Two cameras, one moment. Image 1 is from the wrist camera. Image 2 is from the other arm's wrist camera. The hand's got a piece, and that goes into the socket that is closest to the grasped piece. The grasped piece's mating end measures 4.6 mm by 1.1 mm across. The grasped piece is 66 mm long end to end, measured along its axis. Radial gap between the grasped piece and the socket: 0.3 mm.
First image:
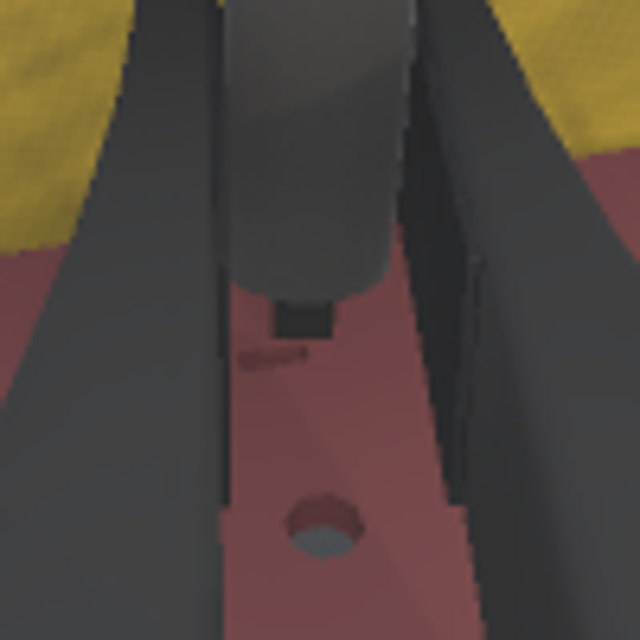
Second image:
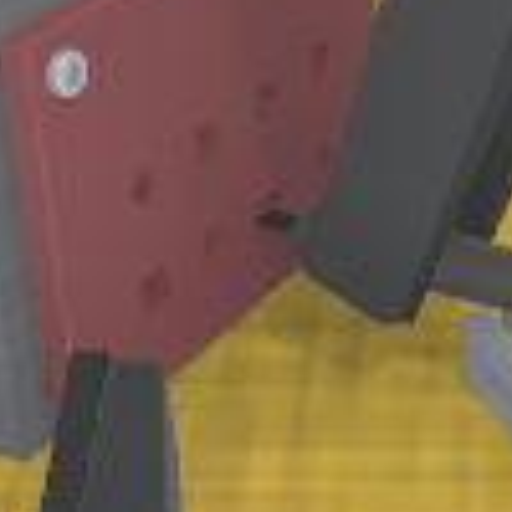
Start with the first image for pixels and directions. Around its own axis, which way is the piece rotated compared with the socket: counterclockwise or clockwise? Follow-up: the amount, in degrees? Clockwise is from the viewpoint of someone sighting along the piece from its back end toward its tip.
Can't tell exactly from this view: probably between 30 degrees clockwise and 0 degrees. A closer look or another angle would help.

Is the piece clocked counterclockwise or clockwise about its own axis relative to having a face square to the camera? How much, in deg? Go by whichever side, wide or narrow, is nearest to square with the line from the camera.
Unclear from this view: somewhere between 6 degrees clockwise and 25 degrees counterclockwise. A closer look or another angle would help.

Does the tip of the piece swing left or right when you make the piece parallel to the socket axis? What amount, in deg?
0 degrees

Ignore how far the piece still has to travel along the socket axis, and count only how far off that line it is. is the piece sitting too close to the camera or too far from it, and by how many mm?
too far from the camera, 2.2 mm

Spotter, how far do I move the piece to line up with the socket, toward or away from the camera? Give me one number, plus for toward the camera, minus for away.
+2.2 mm

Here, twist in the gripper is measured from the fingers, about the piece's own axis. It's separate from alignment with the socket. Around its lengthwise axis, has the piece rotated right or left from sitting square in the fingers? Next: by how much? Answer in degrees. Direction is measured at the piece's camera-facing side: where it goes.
Unclear from this view: probably between 22 degrees left and 8 degrees right. I'd look again from closer, or from another side.
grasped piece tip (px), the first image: [301, 333]
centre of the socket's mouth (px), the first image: [272, 356]
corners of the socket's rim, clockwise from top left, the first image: [234, 353], [304, 341], [310, 359], [240, 372]
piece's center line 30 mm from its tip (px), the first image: [318, 29]
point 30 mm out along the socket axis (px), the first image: [284, 54]
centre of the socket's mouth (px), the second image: [272, 199]
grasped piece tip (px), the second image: [264, 216]
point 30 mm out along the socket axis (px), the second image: [461, 246]
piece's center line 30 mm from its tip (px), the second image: [453, 265]
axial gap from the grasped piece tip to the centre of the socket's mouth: 0.2 mm
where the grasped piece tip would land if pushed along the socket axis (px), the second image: [263, 216]
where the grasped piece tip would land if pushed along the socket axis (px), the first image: [301, 334]

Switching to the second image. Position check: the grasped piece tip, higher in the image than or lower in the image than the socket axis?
lower
